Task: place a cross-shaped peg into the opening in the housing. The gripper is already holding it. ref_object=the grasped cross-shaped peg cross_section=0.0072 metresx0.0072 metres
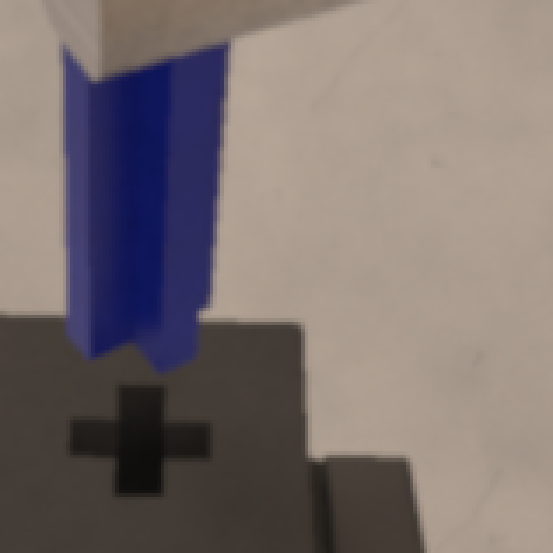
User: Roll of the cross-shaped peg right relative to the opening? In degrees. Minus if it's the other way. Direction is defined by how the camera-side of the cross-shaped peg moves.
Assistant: 33
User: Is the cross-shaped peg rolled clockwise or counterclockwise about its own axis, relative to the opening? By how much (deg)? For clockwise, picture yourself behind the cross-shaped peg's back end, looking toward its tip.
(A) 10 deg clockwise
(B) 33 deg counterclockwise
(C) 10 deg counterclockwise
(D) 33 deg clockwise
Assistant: B
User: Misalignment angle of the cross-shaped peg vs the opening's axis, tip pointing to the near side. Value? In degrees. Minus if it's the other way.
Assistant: 2
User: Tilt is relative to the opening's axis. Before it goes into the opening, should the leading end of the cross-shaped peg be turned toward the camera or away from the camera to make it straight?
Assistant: away
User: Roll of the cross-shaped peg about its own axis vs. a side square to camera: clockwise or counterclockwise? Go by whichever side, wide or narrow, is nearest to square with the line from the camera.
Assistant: counterclockwise
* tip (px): (139, 328)
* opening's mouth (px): (140, 439)
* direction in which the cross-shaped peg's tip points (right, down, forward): [-0.02, 0.63, 0.77]
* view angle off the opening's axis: 38 deg
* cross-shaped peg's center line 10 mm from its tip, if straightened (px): (143, 182)
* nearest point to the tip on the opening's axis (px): (143, 328)
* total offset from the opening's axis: 0.2 mm
